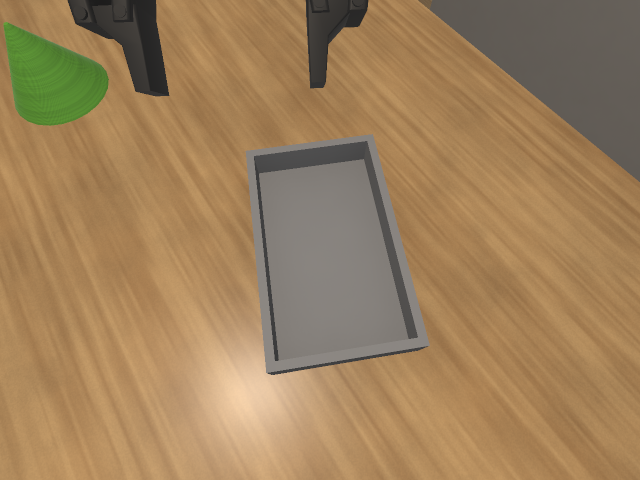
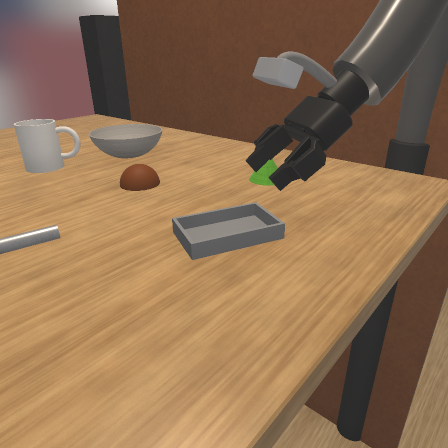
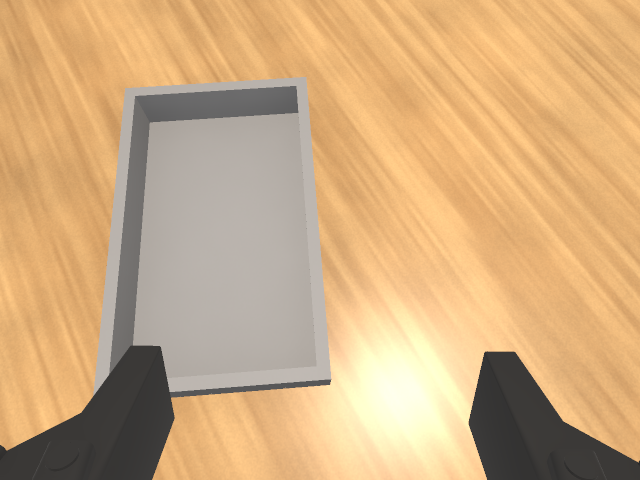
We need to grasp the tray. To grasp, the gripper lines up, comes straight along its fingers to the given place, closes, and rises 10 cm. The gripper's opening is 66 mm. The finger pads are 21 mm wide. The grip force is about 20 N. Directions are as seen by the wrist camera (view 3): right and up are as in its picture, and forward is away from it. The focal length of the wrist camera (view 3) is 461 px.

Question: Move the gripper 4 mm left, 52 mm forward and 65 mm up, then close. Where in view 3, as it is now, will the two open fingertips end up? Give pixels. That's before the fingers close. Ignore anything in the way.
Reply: [206, 135] and [408, 137]

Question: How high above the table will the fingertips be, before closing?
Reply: 32 mm

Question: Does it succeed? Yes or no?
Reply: No
